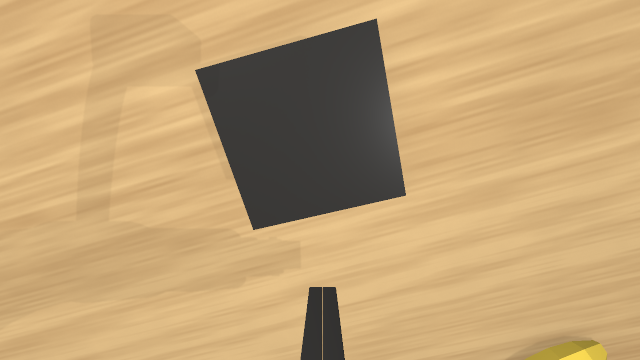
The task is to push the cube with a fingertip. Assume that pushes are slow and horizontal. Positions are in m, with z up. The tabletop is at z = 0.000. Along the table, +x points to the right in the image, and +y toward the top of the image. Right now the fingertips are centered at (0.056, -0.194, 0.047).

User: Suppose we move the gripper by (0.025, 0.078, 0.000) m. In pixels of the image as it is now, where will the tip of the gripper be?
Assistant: (380, 157)

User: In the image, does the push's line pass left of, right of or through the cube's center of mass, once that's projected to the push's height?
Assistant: Right of it

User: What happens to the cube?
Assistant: It slides, and turns counterclockwise by about 30° (seen from above).

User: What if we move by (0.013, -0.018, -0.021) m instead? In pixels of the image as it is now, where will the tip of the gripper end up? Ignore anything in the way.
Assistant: (343, 302)

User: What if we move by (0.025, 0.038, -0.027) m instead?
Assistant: (366, 214)

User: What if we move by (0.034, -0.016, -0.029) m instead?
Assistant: (376, 291)

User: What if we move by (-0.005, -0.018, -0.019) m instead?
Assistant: (314, 304)
